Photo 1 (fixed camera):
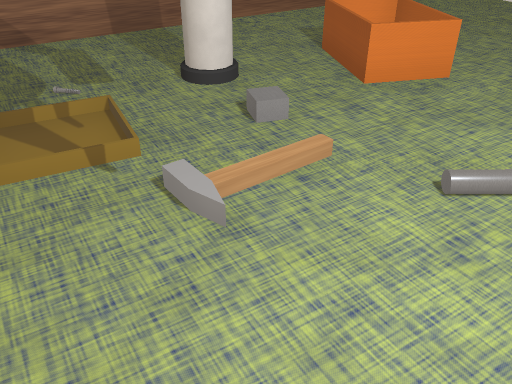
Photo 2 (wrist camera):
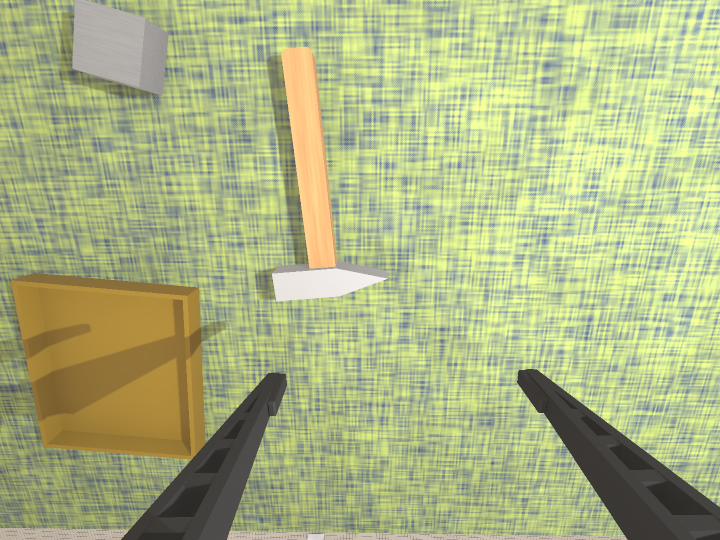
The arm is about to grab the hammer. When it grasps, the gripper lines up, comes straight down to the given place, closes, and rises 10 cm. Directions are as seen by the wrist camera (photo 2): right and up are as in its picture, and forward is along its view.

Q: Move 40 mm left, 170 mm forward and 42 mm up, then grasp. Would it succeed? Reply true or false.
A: true

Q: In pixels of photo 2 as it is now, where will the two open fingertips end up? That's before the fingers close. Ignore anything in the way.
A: (280, 261) and (372, 259)

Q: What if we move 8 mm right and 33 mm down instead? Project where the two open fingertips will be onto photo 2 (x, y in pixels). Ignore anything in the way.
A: (312, 480) and (543, 478)

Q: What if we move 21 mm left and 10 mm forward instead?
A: (232, 369) and (442, 366)

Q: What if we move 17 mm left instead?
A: (233, 378) and (463, 375)

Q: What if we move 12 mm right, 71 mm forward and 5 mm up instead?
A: (338, 326) and (479, 324)

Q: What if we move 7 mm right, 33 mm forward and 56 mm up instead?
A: (320, 221) and (499, 217)

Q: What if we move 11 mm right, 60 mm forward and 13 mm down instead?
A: (334, 368) and (484, 366)

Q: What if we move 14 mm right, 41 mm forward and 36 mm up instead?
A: (338, 268) and (508, 264)

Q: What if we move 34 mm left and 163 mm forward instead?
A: (286, 315) and (380, 313)
